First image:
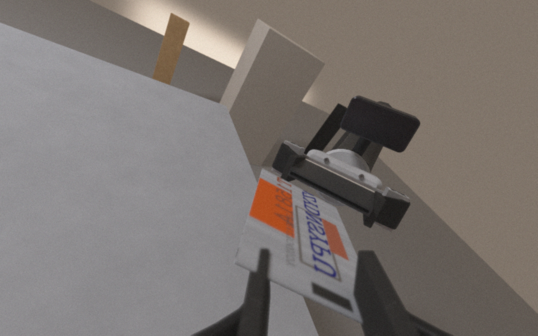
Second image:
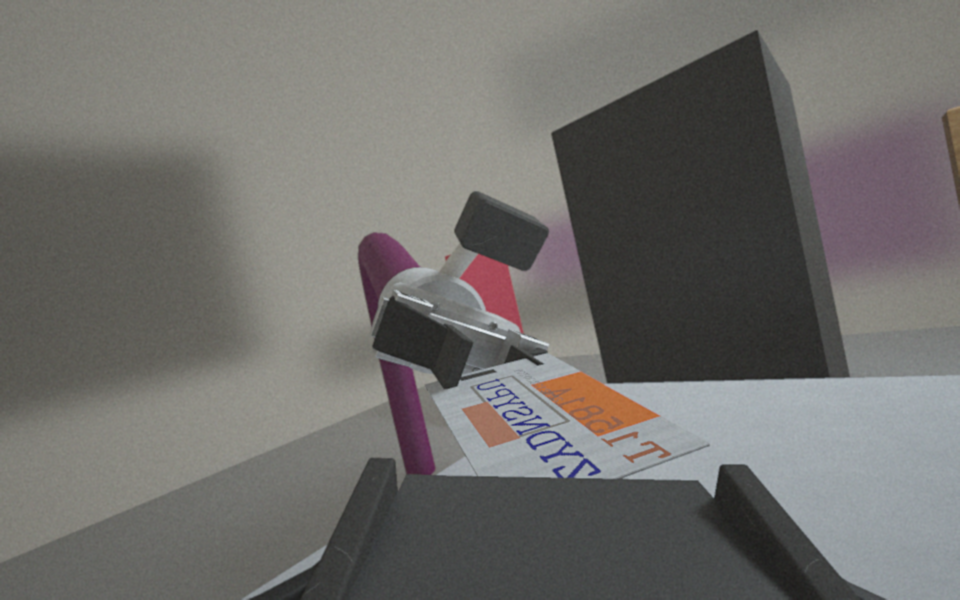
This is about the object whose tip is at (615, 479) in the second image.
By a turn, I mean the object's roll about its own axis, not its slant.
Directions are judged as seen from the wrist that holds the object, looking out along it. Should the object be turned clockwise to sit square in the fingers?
no

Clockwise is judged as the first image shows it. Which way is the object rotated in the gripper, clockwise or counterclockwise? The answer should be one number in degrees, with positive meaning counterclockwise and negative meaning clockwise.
-29.5

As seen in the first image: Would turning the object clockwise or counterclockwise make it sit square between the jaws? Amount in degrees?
counterclockwise, 29.5°

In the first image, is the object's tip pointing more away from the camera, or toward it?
away

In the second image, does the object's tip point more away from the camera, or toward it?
toward

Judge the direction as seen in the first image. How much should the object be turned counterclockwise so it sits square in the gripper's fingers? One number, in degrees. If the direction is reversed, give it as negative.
29.5
